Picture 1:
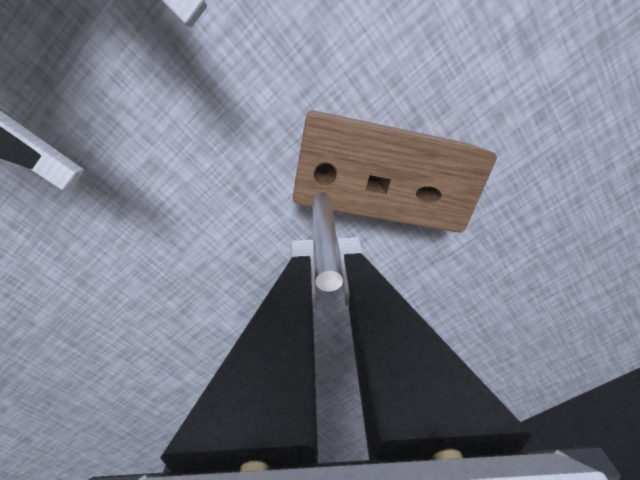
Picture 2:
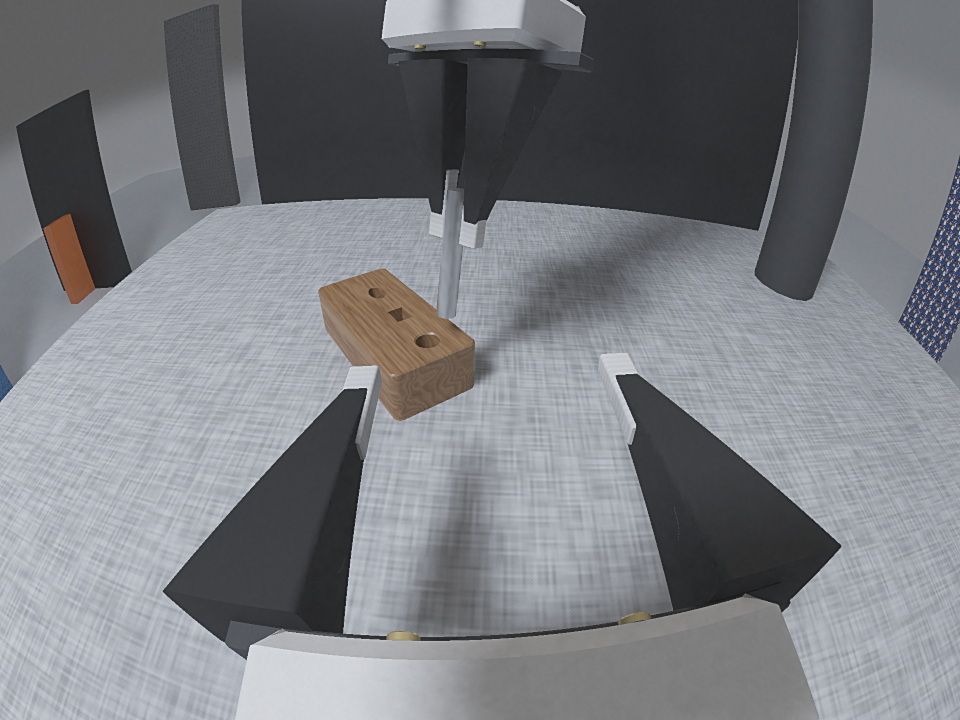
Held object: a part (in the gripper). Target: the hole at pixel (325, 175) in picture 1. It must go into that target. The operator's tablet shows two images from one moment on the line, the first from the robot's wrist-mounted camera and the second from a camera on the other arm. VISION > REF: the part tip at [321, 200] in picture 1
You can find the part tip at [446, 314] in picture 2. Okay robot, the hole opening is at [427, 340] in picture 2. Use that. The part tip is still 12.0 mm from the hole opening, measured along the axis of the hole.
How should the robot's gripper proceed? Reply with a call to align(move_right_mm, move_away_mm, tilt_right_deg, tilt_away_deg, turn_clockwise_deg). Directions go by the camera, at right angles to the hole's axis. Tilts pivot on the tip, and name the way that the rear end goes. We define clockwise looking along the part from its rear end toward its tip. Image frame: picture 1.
align(4.2, -10.7, 1, -8, 0)
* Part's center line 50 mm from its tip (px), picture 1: [326, 256]
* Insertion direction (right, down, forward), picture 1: [-0.03, -0.45, 0.89]
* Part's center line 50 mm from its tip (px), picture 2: [455, 221]
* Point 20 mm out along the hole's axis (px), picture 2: [426, 307]
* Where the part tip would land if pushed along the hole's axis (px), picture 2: [446, 333]
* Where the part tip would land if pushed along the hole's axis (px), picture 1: [320, 193]
